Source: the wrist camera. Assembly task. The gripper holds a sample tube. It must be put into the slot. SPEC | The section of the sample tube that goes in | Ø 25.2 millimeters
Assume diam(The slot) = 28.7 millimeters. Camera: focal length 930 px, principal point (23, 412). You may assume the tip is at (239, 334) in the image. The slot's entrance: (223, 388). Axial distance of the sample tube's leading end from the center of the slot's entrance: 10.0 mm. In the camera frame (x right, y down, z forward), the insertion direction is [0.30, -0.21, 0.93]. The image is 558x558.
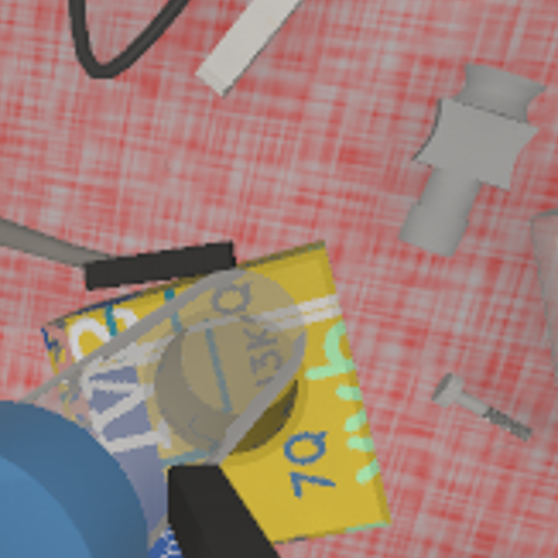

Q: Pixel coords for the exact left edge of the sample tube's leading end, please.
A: (182, 328)
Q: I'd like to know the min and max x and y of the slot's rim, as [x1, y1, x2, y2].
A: [153, 318, 296, 456]
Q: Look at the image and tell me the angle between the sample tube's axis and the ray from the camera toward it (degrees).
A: 23
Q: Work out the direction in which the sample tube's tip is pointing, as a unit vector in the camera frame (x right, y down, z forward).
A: [0.49, -0.33, 0.81]
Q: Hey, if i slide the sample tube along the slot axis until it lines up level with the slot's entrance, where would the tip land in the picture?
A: (243, 327)
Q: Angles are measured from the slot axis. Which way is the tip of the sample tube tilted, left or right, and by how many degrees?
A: Right, 12 degrees
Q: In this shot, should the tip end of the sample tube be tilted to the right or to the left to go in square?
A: It should be tilted to the left.
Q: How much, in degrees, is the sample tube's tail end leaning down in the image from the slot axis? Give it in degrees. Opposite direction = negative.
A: 9
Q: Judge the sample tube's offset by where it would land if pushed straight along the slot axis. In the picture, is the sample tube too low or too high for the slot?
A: It's too high in the picture.
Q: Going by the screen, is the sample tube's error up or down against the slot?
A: The error is up on the screen.
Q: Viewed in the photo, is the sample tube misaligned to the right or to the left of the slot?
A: Right
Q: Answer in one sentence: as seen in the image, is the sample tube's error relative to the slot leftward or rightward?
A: Its error is rightward.
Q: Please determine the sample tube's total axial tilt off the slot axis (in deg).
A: 15
